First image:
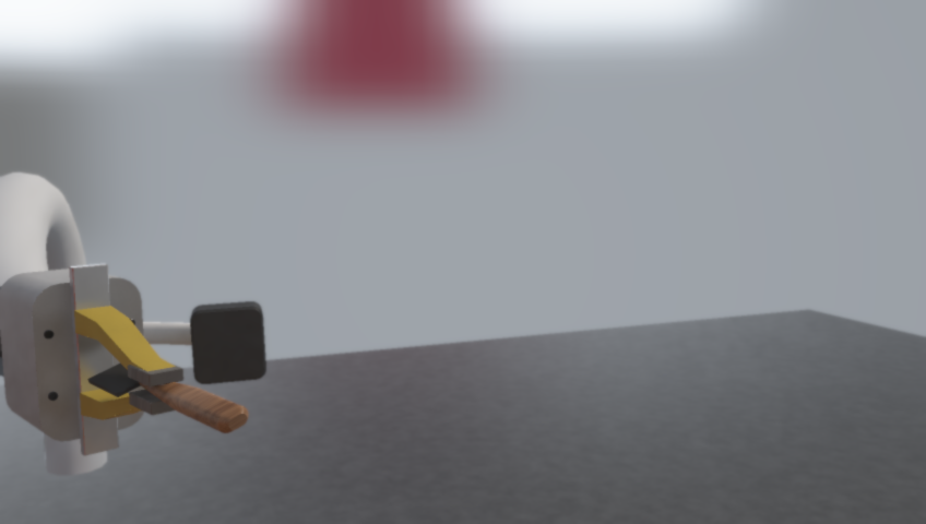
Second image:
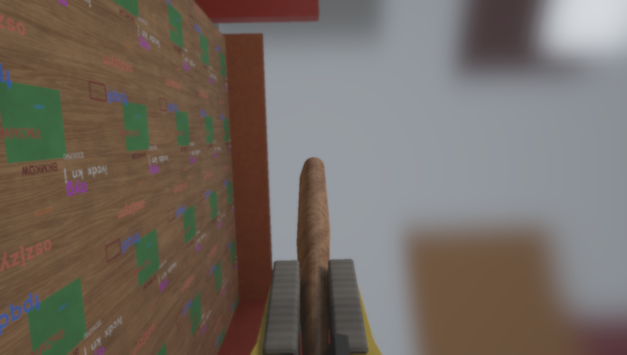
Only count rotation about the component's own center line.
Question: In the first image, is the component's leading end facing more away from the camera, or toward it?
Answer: Toward
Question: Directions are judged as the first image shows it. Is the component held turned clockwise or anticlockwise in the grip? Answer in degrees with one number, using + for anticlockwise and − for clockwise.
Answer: 18
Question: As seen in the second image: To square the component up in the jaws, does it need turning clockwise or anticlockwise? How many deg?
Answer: Anticlockwise, 18°
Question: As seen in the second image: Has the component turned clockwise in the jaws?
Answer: Yes
